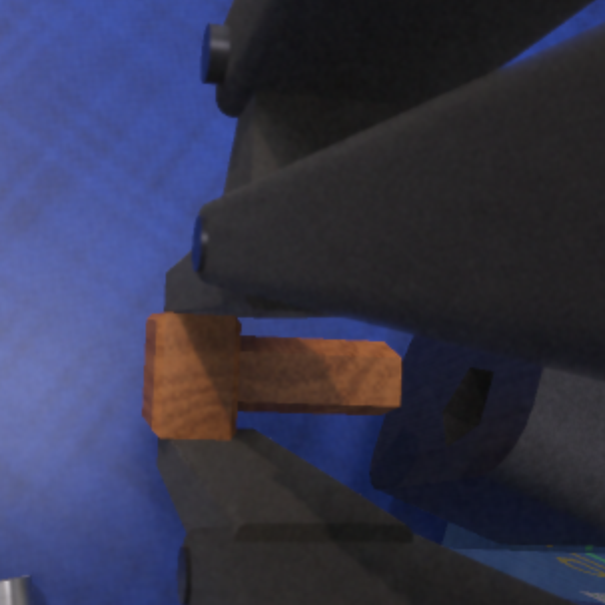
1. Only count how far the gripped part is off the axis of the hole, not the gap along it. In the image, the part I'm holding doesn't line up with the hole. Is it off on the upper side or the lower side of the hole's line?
lower

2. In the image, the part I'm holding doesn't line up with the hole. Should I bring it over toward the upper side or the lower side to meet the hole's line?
upper

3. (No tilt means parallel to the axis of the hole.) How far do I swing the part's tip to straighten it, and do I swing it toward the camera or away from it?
8°, toward the camera

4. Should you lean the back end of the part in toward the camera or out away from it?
away

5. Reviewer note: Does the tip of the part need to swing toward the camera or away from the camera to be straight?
The tip needs to swing 8° toward the camera.

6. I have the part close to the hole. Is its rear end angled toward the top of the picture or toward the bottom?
Bottom

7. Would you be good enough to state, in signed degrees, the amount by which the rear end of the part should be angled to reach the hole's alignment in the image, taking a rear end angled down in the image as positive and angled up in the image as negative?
-21°

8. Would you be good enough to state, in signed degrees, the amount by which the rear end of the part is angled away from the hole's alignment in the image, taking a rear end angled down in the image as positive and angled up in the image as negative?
+21°

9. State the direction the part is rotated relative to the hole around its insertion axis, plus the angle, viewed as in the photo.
clockwise, 16°

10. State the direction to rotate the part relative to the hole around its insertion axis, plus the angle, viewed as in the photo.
counterclockwise, 16°

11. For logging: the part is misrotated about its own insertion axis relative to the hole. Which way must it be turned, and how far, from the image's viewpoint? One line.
counterclockwise 16 degrees

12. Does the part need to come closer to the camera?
Yes.
